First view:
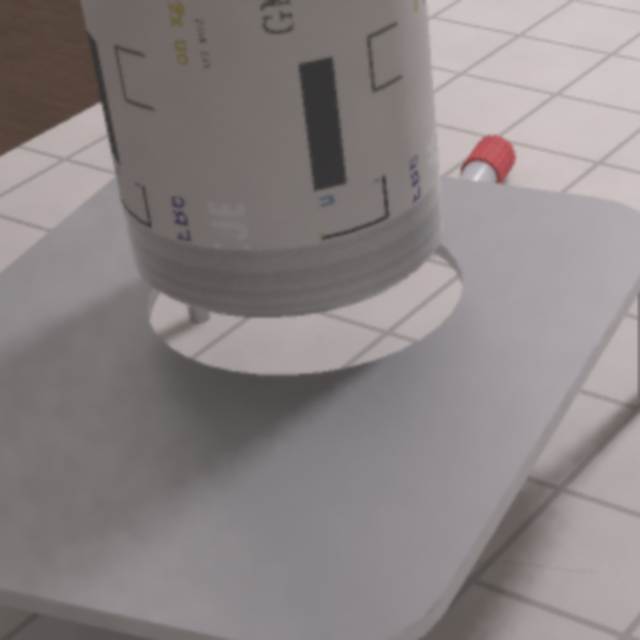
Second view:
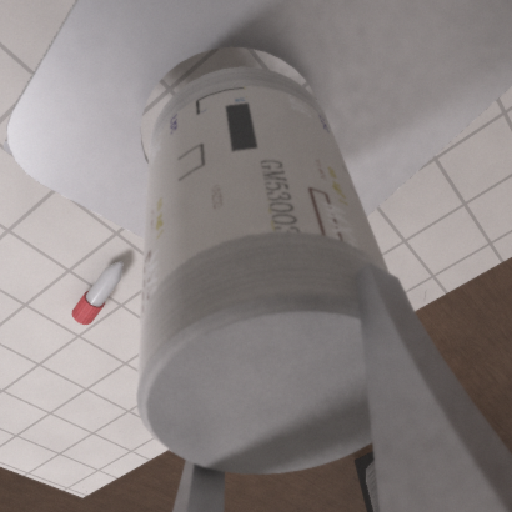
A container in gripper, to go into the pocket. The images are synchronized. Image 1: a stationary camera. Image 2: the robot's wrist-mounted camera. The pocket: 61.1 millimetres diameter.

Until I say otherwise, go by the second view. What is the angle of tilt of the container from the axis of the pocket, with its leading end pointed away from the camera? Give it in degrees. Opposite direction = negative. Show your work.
If it were straight, the container would be seen about 31° from end-on
It's seen about 31° from end-on
Its tail end leans 31 - 31 = 0°
Answer: 0
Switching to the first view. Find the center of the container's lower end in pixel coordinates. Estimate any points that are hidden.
[290, 243]
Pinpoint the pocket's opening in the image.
[306, 289]
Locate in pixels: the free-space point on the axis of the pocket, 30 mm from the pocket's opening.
[287, 147]
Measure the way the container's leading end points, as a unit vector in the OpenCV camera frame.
[0.03, 0.79, 0.61]
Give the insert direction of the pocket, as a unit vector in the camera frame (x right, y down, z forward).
[0.03, 0.79, 0.61]
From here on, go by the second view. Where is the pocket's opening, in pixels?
[233, 139]
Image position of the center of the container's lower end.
[241, 154]
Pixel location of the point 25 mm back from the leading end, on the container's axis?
[249, 199]
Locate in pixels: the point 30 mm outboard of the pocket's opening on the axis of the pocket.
[240, 189]
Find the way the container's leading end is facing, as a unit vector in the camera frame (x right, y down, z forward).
[-0.12, -0.70, 0.71]
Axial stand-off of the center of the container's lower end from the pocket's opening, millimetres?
10.6 mm
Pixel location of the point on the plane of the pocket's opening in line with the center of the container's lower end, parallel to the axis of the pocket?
[239, 138]
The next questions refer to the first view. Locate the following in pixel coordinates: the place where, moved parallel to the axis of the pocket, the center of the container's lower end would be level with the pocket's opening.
[296, 292]
